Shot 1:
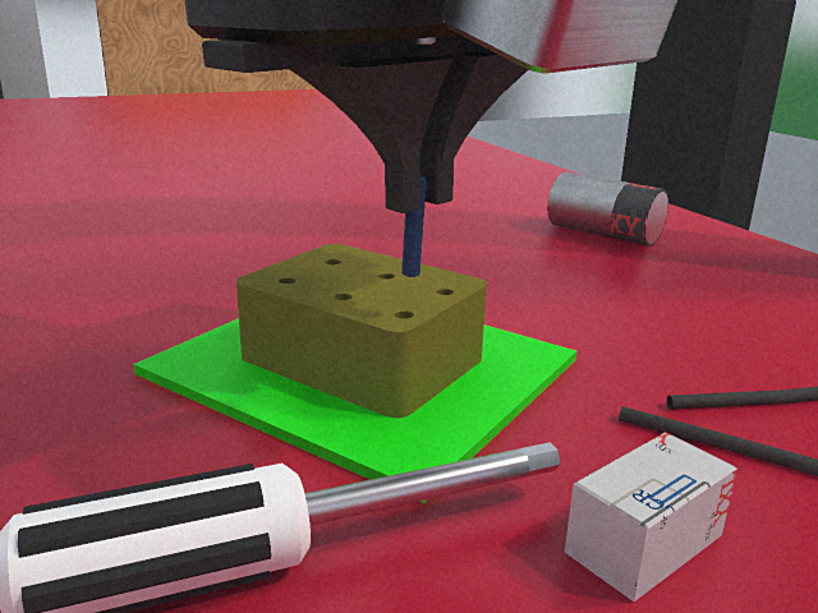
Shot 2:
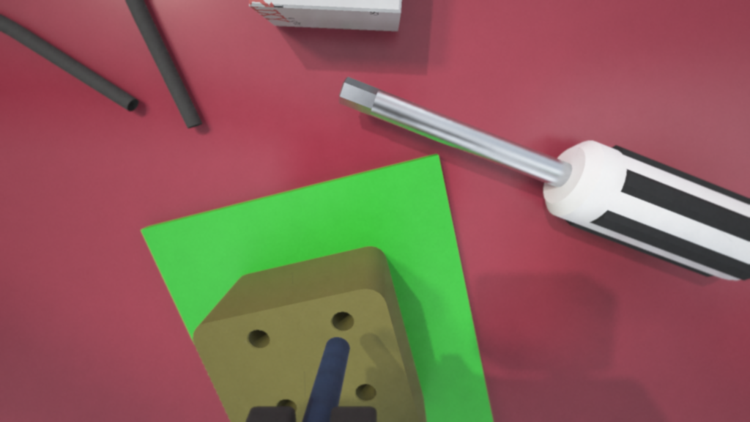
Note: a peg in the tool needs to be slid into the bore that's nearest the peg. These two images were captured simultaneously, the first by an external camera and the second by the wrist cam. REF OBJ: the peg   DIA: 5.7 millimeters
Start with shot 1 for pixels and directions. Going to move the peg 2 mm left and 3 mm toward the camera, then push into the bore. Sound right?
No. That move goes the wrong way. Tilt the peg's rear end 2° left, pivoting on its tip. Move the peg 2 mm left and 3 mm away from the camera. Then push it straight in.
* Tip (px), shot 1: (410, 274)
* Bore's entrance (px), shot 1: (403, 314)
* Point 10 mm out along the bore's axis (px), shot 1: (404, 285)
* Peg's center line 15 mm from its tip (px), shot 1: (413, 227)
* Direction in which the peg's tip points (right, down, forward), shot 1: [-0.06, 0.93, 0.37]
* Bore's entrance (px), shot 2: (342, 322)
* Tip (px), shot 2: (338, 346)
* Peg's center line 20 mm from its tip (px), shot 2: (319, 418)
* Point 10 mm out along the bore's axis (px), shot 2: (338, 345)
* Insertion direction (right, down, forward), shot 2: [0.03, -0.28, 0.96]
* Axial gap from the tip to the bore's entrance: 15 mm
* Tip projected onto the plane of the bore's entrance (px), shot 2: (345, 310)
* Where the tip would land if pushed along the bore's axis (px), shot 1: (409, 318)
